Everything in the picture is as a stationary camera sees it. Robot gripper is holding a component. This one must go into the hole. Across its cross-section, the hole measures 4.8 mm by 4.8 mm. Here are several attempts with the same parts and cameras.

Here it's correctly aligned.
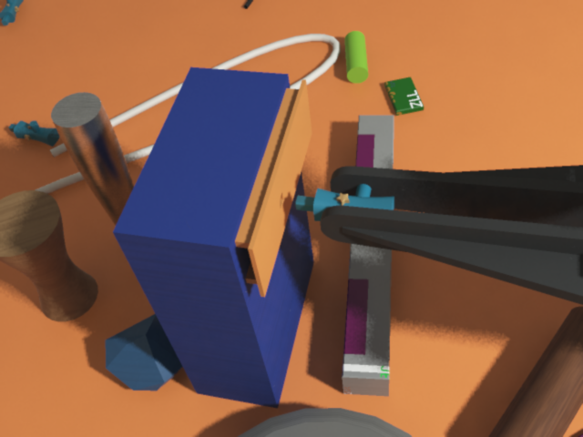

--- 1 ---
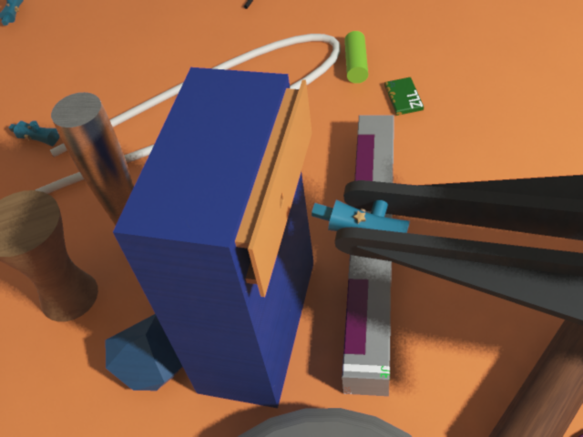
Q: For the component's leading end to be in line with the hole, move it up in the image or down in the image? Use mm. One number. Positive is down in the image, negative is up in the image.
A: -2
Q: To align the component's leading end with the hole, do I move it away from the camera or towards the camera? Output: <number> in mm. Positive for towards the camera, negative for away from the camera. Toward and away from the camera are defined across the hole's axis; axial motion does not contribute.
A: 2
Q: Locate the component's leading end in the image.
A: [313, 209]

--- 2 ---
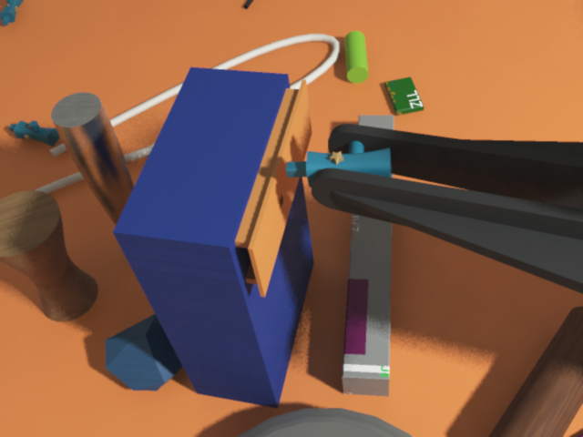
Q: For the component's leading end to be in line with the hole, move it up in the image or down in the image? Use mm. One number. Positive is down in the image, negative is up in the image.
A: 11
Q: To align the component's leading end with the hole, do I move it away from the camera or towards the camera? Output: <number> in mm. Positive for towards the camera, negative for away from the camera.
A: -18
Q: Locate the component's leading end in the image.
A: [287, 169]

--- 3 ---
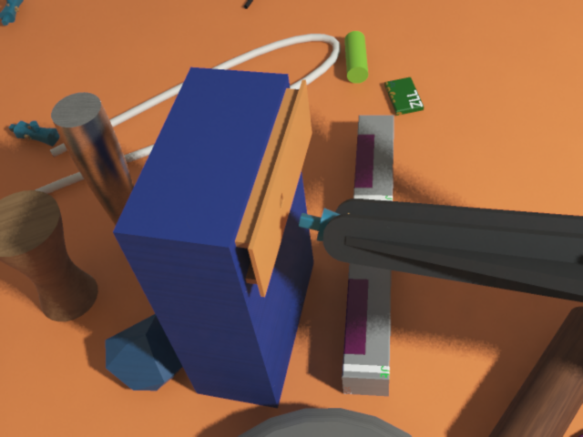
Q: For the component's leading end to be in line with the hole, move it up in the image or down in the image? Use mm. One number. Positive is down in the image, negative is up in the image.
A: -6
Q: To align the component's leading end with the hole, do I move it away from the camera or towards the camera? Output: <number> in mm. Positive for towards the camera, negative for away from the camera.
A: -4
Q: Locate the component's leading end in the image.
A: [300, 219]
